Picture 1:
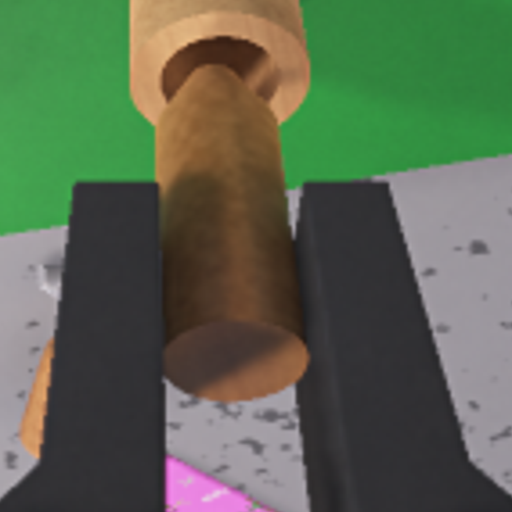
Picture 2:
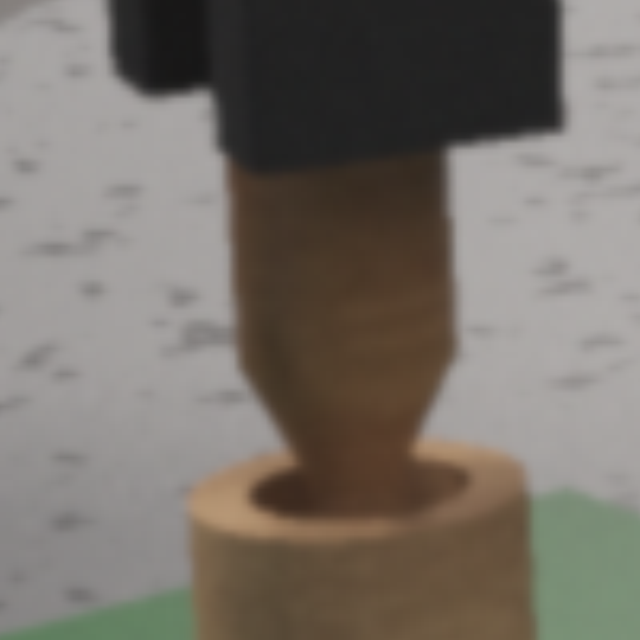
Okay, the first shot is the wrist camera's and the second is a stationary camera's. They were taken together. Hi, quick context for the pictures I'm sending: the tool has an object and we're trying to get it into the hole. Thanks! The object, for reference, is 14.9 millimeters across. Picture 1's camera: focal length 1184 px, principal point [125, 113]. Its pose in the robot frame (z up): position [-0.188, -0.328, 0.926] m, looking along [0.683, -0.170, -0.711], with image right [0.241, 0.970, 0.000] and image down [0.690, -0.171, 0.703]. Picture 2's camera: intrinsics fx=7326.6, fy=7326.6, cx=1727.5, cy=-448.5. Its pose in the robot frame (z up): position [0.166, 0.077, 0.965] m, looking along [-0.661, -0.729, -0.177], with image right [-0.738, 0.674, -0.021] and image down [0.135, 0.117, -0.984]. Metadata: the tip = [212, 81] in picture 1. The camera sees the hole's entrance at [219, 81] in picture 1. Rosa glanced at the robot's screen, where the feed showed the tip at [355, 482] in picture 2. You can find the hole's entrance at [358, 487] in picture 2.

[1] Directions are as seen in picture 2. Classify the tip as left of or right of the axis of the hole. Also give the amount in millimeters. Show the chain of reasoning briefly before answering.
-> Tip at [355, 482], hole at [358, 487]
Gap along the axis ≈ 0.1 mm
Pushed straight in, it lands at [355, 484]
Its miss has a component of 2.9 px left
Scale that way ≈ 14.99 px/mm
Offset = 2.9 / 14.99 = 0.2 mm
Answer: 0.2 mm left
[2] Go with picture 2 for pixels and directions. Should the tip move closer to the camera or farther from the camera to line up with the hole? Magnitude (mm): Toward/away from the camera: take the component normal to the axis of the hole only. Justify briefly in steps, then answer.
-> Picture 2: tip at [355, 482], hole at [358, 487]
Picture 1: tip at [212, 81], hole at [219, 81]
Let g be the gap along the axis, d the offset away from picture 2's camera, and s the offset to the right in picture 2
s ≈ -0.2 mm
In picture 2 it looks 0.4 mm out along the axis: 0.96 g + 0.29 d = 0.4
In picture 1 it looks -0.9 mm across the axis (right is positive): -0.92 d + 0.4 s = -0.9
Solving: g = 0.1 mm, d = 0.9 mm
Answer: 0.9 mm closer
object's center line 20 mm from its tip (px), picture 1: [221, 200]
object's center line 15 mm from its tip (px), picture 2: [343, 268]
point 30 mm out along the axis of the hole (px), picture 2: [334, 58]
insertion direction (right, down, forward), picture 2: [0.02, 0.98, 0.18]
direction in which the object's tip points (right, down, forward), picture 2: [0.02, 0.98, 0.18]
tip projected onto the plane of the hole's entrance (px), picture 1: [212, 80]
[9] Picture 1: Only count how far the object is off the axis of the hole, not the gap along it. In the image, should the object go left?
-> No
